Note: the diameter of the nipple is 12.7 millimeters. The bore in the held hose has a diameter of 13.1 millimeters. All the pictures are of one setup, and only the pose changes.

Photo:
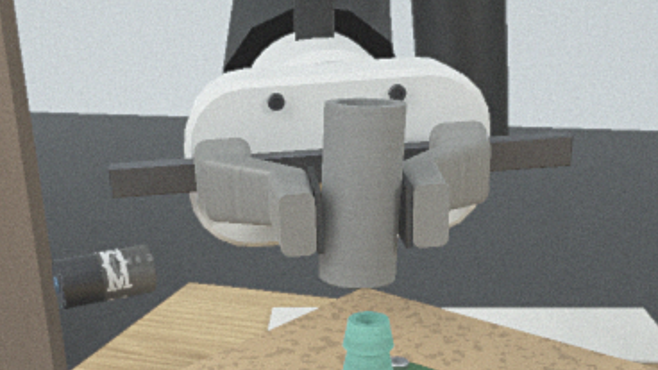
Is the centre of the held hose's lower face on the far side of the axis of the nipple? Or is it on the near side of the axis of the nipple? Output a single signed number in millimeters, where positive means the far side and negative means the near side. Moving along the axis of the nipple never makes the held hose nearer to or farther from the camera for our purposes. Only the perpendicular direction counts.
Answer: +4.3
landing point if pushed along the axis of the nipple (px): (356, 312)

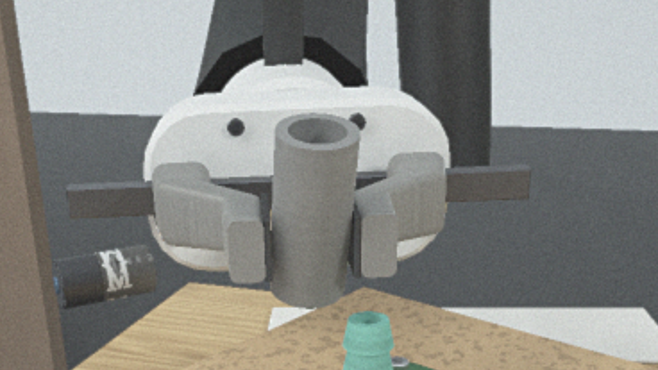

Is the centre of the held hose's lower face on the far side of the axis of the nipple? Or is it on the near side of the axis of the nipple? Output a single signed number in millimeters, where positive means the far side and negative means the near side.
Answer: +4.4
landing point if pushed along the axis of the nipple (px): (307, 312)

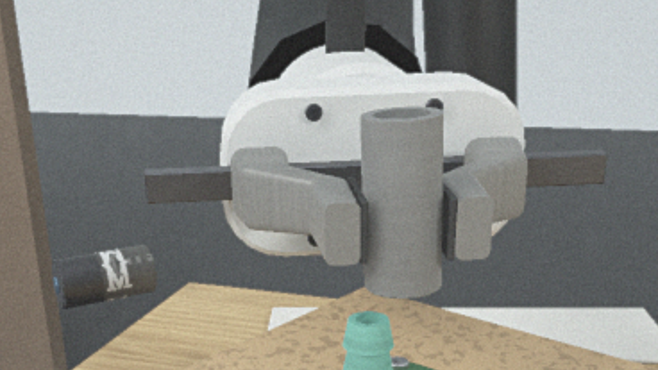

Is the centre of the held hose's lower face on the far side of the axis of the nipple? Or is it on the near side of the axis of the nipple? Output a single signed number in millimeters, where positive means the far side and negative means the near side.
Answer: +5.9
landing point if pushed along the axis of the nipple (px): (402, 310)
